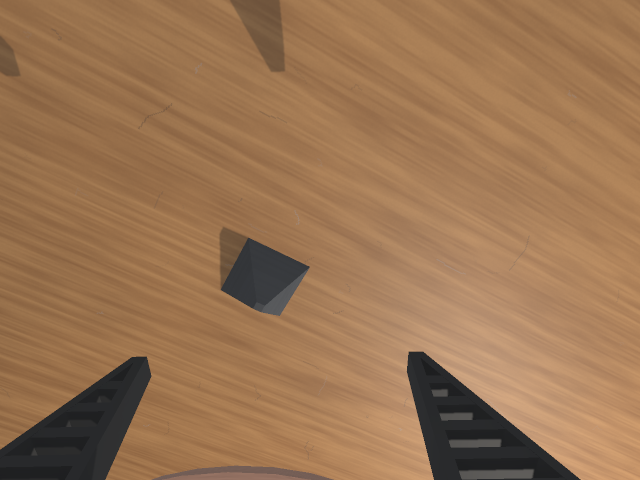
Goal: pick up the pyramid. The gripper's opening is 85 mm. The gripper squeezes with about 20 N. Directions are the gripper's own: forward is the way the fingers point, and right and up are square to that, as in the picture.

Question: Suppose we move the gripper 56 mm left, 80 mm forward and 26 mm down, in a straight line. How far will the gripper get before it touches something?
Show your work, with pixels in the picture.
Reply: Path of the gripper's tip: (278, 364) to (185, 297)
Height above the table: 75 mm to -5 mm
After 84 mm, a finger hits the pyramid at (283, 297).
Answer: About 84 mm

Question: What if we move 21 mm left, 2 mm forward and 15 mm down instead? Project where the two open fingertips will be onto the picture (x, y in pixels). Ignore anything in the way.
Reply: (97, 398) and (342, 394)

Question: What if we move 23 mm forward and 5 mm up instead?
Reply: (167, 313) and (396, 309)

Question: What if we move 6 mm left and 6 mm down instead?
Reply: (136, 380) and (389, 376)
